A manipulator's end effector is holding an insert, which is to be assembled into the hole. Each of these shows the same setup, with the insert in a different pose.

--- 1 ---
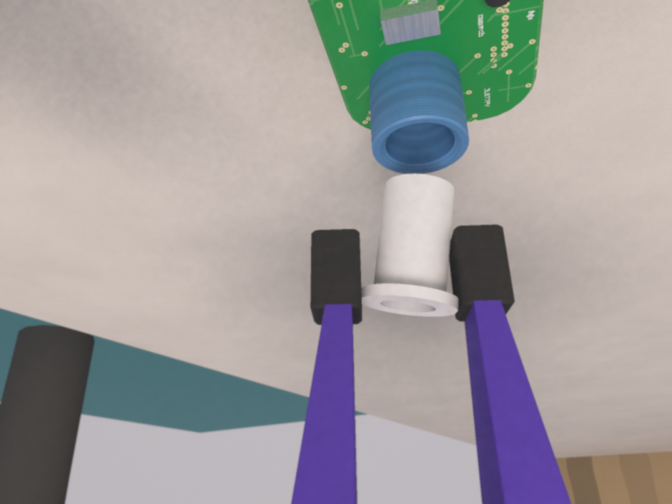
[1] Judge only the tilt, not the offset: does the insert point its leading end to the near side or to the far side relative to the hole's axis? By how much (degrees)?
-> 8.5 degrees to the near side
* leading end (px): (419, 188)

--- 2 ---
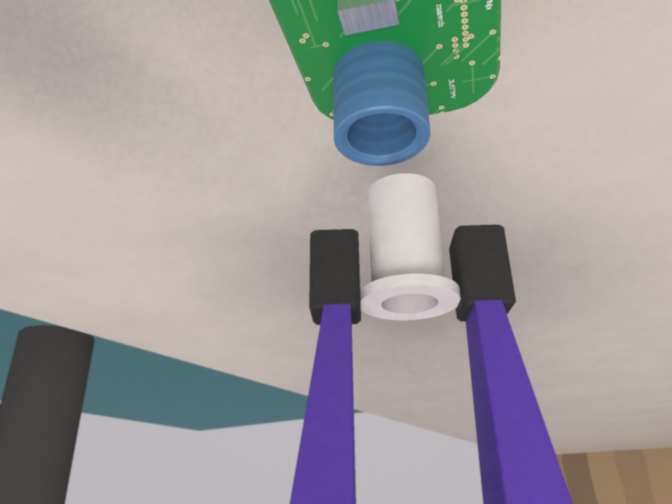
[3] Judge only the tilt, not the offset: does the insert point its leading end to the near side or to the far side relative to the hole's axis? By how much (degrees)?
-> 0.2 degrees to the far side
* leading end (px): (401, 192)

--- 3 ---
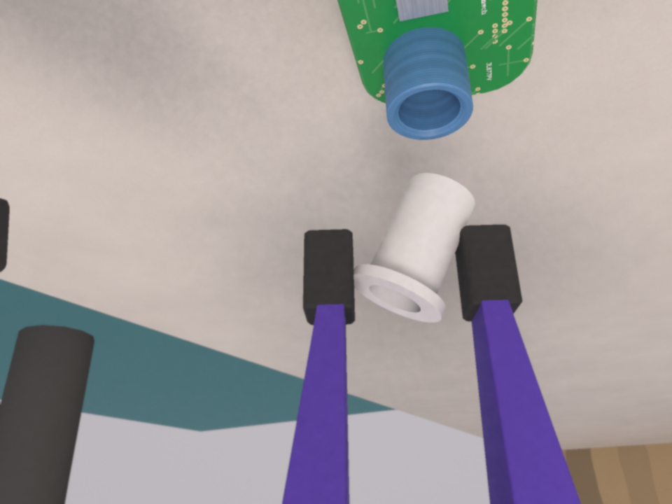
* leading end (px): (442, 193)

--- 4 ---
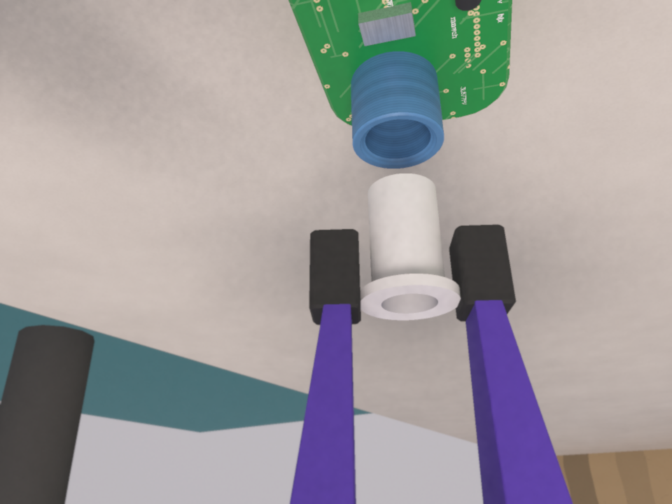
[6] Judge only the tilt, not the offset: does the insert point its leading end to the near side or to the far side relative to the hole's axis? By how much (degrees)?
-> 0.0 degrees
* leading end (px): (401, 192)

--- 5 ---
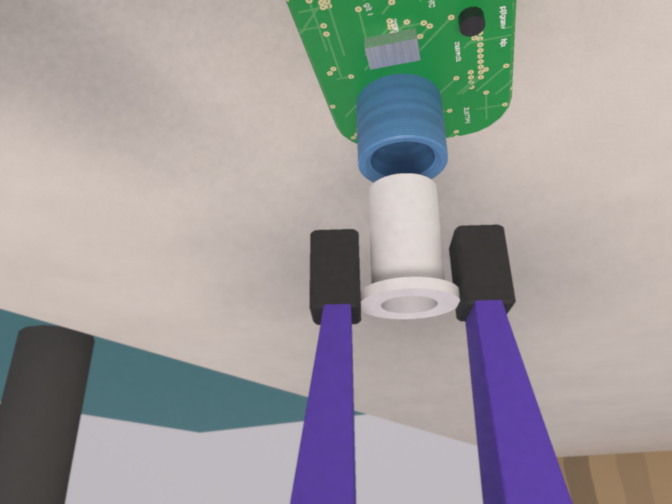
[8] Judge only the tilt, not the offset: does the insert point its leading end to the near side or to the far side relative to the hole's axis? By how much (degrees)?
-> 2.4 degrees to the near side
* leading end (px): (402, 191)

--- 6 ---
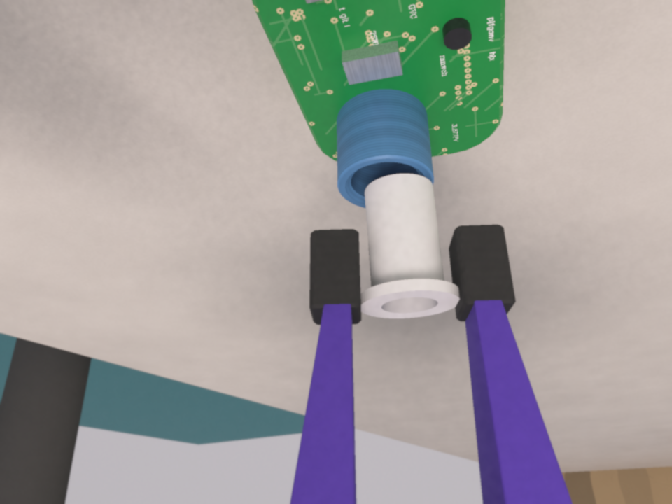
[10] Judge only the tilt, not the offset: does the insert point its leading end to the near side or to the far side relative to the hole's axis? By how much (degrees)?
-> 5.4 degrees to the near side
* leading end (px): (398, 190)
